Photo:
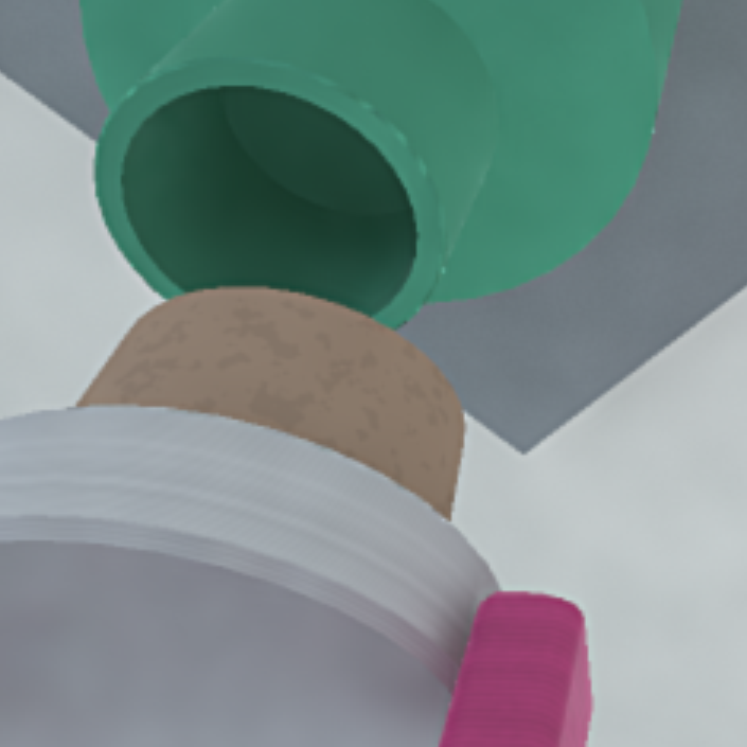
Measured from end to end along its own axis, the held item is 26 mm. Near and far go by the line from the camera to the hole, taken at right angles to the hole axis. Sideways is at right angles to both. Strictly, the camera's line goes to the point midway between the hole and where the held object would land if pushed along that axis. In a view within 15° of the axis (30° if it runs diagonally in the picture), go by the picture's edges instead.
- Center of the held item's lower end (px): x=295, y=406
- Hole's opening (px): x=270, y=217
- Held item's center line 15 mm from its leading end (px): x=230, y=563
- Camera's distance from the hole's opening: 14.0 cm
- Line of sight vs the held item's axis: 55 degrees
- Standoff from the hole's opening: 30.7 mm
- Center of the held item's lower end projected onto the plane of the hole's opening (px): x=398, y=213
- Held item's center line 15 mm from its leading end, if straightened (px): x=222, y=541

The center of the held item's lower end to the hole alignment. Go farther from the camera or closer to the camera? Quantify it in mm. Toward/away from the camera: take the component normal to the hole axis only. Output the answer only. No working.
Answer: 8.7 mm farther

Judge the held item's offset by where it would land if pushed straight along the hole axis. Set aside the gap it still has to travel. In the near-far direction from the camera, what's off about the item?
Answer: It's too near the camera.

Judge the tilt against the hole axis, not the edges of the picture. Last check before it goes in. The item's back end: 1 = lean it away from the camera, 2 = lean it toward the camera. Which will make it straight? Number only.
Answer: 2

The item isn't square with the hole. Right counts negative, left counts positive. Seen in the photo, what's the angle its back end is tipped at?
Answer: -5°
